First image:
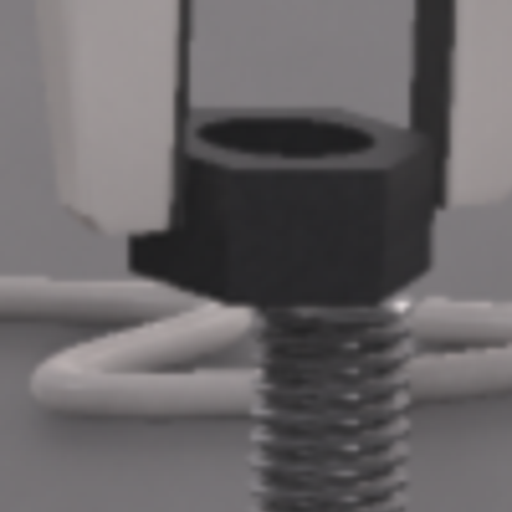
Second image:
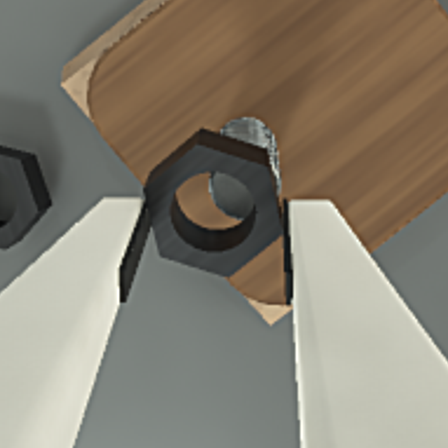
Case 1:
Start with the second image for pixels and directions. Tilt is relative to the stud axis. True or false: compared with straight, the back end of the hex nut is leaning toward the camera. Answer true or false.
false

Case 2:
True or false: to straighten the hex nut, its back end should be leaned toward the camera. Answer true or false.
true

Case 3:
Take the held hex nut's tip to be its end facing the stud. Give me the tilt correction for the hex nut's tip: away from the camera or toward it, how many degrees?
Away from the camera, 3°

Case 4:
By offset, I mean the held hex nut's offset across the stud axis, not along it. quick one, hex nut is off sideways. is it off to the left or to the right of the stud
to the left

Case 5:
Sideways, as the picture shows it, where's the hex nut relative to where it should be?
Too far left
